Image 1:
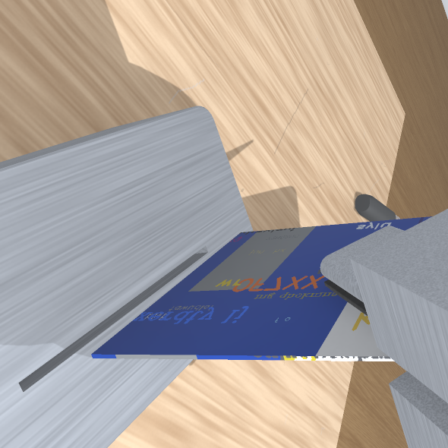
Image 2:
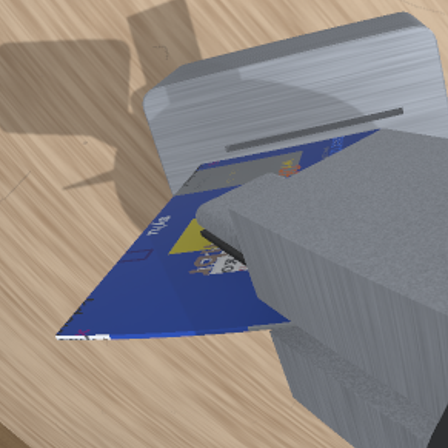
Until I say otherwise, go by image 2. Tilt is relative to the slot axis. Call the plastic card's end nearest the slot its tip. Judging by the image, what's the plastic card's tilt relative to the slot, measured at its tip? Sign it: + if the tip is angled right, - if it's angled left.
3.5°
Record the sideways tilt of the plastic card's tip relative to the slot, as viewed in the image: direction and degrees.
Right, 3.5°
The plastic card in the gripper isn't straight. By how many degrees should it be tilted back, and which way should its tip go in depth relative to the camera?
2.2°, tip toward the camera
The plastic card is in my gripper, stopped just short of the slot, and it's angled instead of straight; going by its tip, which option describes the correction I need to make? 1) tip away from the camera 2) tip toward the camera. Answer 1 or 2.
2
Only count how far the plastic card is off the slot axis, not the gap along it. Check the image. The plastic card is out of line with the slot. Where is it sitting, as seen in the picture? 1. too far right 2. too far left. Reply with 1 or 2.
2
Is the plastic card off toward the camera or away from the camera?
away from the camera
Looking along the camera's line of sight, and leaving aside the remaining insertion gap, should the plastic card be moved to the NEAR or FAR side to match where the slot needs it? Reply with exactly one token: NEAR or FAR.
NEAR
